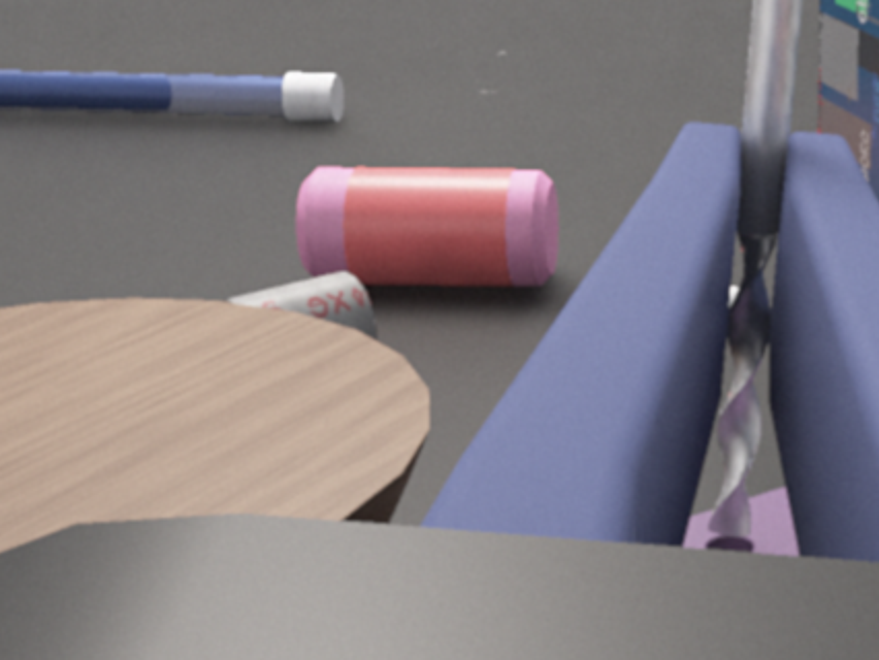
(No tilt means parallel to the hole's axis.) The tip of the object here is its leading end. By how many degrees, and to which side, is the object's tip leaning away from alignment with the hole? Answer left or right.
5 degrees, left

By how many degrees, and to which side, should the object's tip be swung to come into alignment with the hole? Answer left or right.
5 degrees, right
